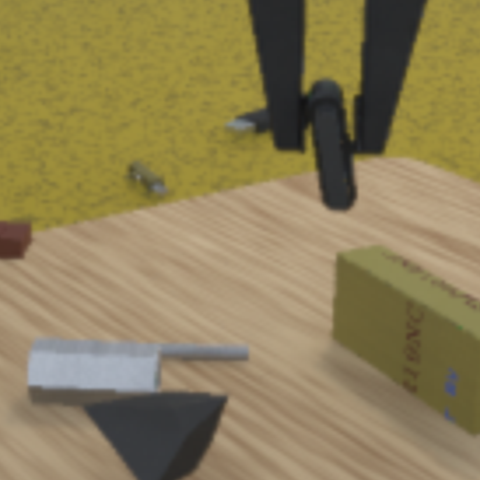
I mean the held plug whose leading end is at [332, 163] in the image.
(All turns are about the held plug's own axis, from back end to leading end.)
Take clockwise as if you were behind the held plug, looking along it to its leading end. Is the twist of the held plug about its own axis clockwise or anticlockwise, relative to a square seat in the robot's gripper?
clockwise

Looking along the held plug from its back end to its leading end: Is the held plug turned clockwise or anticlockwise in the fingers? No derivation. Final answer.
clockwise
